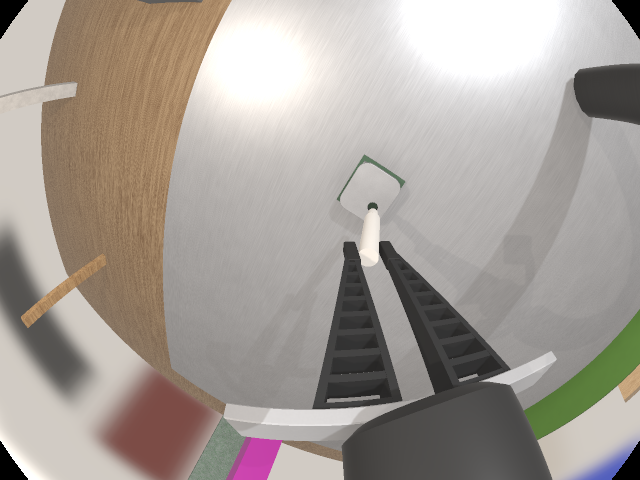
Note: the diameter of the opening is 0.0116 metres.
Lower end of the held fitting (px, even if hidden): (372, 213)
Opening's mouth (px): (372, 207)
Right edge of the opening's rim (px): (377, 207)
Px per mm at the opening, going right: 0.9
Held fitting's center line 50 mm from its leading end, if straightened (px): (370, 233)
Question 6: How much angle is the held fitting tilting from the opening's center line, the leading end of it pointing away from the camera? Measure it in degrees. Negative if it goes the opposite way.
-1
